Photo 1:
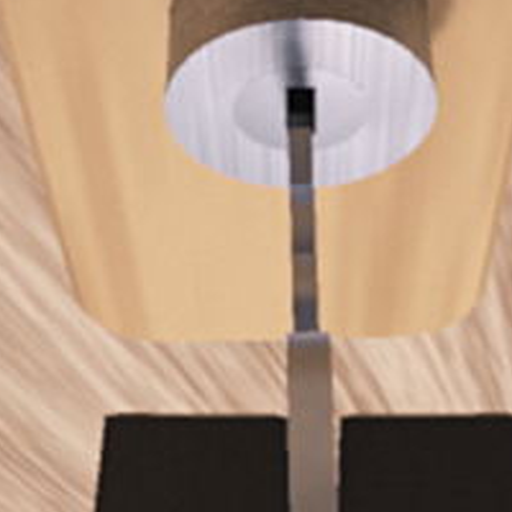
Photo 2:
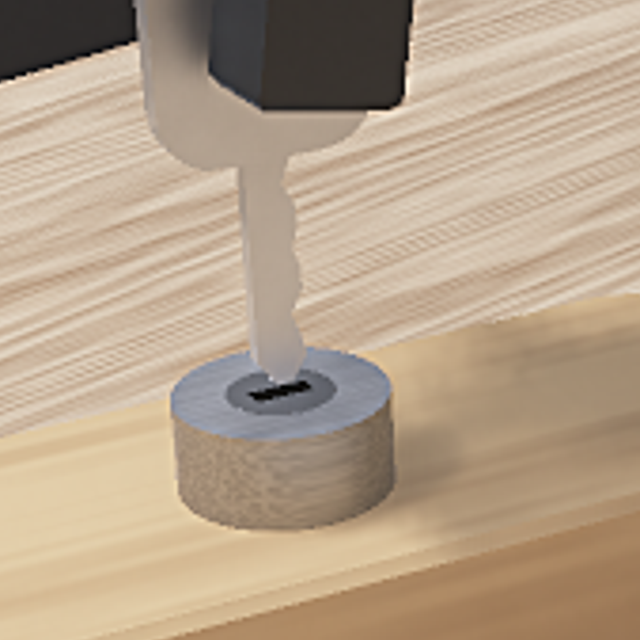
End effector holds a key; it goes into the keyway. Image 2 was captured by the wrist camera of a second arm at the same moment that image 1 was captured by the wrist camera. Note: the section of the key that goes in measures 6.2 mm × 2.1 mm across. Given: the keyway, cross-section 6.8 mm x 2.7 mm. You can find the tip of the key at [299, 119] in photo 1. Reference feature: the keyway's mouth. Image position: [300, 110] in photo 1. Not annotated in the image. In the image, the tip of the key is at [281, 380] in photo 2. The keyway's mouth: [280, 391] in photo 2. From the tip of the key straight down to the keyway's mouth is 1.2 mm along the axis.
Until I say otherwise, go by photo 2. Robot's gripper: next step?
It's lined up and straight, so push it straight in.
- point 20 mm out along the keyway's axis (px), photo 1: [306, 307]
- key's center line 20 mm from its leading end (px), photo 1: [305, 318]
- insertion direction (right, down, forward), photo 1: [-0.03, -0.83, 0.56]
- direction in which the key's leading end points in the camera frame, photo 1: [-0.03, -0.83, 0.56]
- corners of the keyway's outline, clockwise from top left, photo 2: [247, 394], [303, 380], [314, 389], [257, 403]
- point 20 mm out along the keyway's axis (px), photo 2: [268, 215]
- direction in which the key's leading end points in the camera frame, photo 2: [0.05, 0.85, 0.53]
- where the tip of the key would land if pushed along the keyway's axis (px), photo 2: [282, 390]
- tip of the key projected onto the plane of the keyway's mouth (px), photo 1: [299, 108]
